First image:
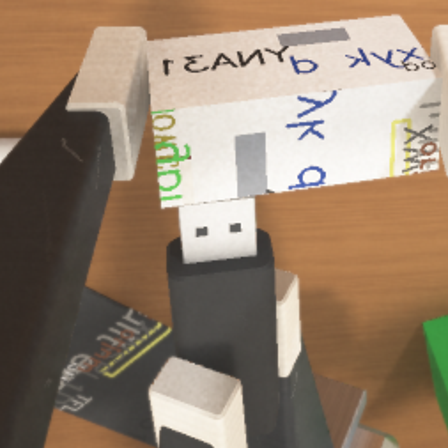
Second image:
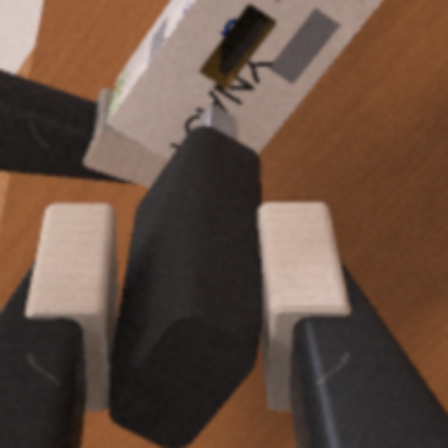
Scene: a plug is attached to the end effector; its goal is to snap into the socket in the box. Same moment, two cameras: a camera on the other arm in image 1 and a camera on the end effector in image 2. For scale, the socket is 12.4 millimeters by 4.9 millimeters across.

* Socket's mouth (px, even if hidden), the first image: [292, 154]
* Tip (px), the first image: [215, 191]
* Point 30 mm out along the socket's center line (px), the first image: [295, 301]
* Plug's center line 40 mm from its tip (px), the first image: [228, 374]
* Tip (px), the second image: [201, 142]
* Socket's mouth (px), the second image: [237, 47]
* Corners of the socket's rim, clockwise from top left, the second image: [248, 2], [278, 21], [226, 89], [197, 71]
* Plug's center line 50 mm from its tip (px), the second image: [181, 382]
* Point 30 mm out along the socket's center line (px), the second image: [234, 151]
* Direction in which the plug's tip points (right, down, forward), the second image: [0.06, -0.48, 0.87]
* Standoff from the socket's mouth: 7 mm
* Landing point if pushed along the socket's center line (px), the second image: [202, 119]
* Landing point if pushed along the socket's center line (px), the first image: [212, 155]
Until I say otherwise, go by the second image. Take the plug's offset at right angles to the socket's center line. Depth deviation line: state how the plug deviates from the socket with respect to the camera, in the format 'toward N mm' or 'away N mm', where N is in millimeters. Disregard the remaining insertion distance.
away 11 mm
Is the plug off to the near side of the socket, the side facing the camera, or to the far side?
far
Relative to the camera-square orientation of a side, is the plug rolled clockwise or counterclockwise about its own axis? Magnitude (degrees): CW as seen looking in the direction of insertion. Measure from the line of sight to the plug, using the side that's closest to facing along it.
Clockwise, 27°
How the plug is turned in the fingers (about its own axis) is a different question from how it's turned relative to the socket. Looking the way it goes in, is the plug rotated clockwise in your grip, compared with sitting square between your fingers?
Yes
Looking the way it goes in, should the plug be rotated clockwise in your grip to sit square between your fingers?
No
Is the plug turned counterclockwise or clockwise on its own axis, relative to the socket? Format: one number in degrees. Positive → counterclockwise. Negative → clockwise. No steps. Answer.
2
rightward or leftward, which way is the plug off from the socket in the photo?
leftward
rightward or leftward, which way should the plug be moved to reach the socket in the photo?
rightward
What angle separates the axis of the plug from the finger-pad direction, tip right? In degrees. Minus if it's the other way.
3
